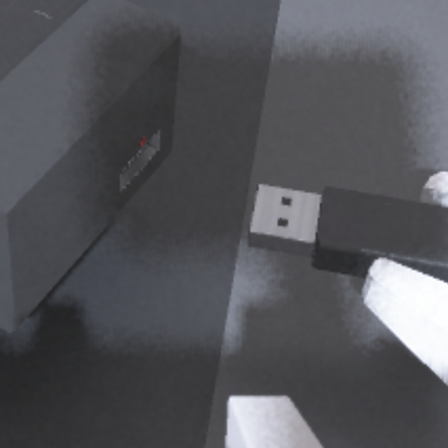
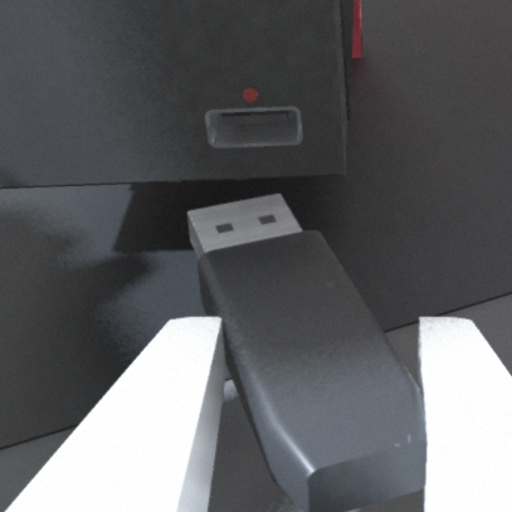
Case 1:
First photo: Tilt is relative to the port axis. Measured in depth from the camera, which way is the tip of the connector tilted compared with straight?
Toward the camera
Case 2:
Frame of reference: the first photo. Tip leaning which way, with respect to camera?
Toward the camera.
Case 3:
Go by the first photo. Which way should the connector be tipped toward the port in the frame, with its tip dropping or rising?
rising
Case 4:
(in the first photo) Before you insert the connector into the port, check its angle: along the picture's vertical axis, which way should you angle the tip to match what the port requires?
Up
